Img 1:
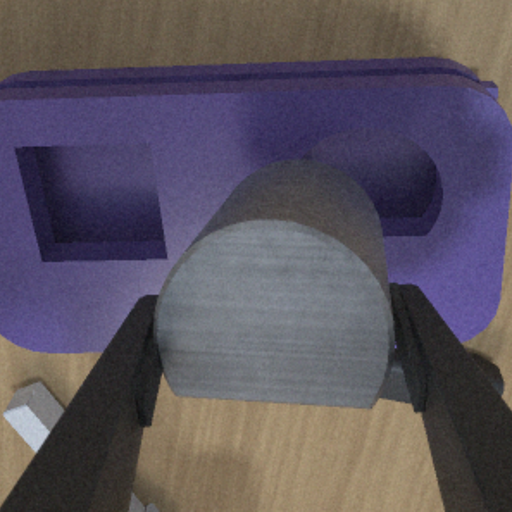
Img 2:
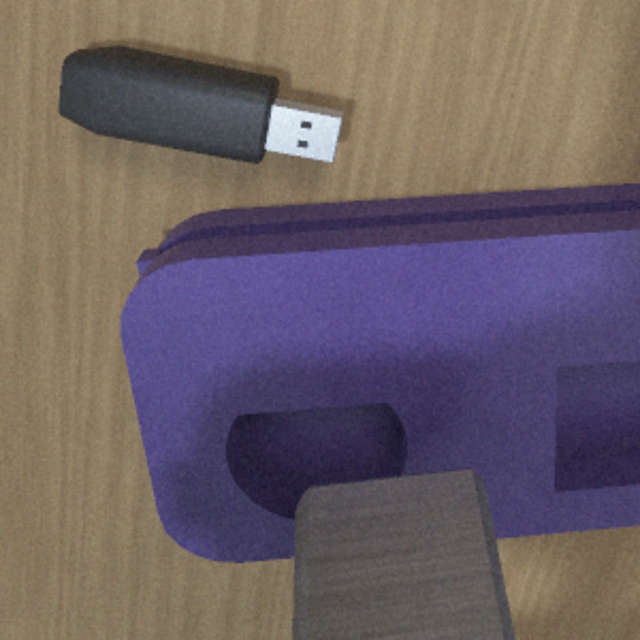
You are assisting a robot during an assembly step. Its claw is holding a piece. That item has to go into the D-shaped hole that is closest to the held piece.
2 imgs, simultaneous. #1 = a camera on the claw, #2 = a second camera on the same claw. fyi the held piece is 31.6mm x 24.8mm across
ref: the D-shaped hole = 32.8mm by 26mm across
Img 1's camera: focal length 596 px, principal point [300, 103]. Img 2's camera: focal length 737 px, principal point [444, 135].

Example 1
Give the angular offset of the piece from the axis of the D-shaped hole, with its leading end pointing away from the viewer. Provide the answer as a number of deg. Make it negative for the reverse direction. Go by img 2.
-15
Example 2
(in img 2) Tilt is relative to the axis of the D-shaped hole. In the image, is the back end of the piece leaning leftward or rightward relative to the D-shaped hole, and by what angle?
Rightward, 5°
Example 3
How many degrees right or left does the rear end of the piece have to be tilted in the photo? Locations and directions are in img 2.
5° left.
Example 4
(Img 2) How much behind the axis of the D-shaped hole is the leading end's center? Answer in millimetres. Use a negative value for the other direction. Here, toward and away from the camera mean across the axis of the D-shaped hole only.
-1.8
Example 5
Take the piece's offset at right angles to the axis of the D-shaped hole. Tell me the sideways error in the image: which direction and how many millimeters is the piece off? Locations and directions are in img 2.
Right, 13.3 mm
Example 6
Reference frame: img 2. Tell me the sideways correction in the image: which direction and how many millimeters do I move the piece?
Left, 13.3 mm
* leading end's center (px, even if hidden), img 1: [299, 239]
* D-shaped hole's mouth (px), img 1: [364, 198]
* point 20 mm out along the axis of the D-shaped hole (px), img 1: [372, 255]
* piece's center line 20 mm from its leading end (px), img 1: [287, 282]
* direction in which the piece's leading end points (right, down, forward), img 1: [0.10, -0.12, 0.99]
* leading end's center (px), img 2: [392, 504]
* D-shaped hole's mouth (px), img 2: [317, 452]
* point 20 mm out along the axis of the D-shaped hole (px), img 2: [307, 545]
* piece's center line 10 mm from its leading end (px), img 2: [397, 567]
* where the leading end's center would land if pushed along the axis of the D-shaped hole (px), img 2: [391, 444]
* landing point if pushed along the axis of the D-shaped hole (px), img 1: [301, 201]
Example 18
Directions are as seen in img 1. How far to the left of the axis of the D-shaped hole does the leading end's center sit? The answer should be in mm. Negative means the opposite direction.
+13.4
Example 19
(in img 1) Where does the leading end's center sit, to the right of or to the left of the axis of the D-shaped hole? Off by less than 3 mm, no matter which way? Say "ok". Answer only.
left
